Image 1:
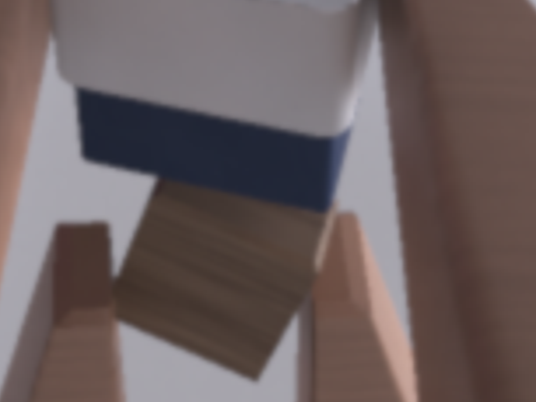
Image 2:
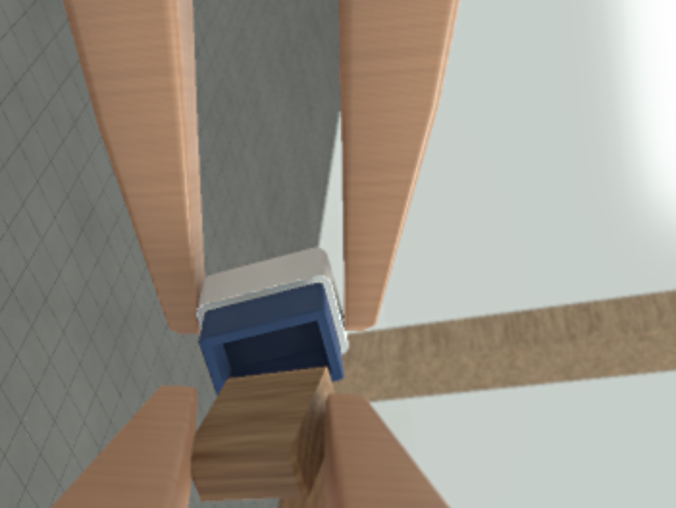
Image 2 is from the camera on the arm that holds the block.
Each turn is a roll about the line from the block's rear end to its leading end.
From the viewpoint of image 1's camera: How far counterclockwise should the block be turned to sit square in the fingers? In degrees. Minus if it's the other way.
20
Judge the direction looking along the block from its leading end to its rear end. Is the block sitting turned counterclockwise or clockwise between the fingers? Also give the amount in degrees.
clockwise, 20°
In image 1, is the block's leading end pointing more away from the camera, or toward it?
toward
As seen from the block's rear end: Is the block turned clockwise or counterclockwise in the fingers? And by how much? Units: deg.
counterclockwise, 20°
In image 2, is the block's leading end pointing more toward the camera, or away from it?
away
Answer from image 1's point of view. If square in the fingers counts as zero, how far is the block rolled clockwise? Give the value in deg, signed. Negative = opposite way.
20
